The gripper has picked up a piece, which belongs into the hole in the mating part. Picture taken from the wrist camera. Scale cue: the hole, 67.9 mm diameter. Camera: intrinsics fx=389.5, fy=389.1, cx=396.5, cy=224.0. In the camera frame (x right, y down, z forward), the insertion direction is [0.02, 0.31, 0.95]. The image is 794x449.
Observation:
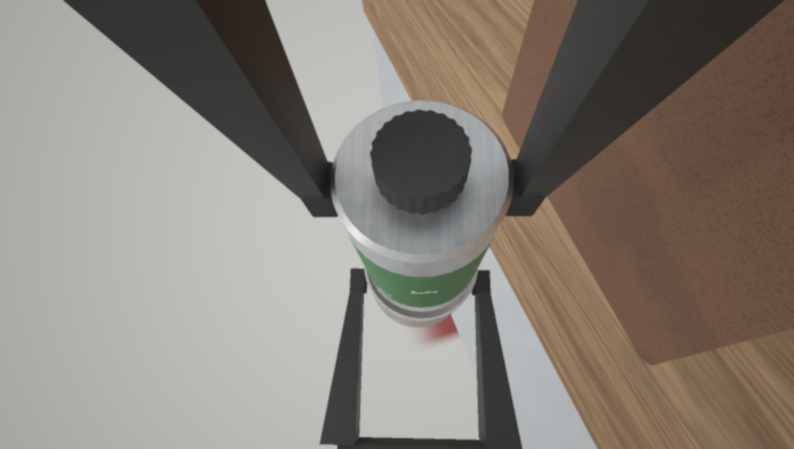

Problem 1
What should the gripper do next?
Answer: Tilt the piece's rear end 2.3° right and 2.9° down in the image, pivoting on its leading end. Shift the piece 4 mm up in the image. Then guide it straight in.

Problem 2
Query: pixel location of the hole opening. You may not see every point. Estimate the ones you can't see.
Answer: (420, 262)

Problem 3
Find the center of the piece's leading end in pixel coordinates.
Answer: (421, 258)

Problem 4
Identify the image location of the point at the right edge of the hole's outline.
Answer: (475, 262)

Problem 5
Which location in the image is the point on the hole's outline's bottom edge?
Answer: (421, 318)

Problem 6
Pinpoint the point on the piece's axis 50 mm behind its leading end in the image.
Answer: (420, 225)

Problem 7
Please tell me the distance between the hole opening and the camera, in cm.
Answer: 24.4 cm

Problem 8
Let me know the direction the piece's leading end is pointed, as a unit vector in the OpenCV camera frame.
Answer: [0.06, 0.36, 0.93]

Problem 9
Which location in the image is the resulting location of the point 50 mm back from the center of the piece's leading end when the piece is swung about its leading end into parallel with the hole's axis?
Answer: (425, 230)

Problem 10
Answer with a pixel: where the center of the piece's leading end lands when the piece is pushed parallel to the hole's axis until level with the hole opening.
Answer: (419, 268)

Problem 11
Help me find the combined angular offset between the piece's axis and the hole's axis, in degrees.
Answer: 3.7°
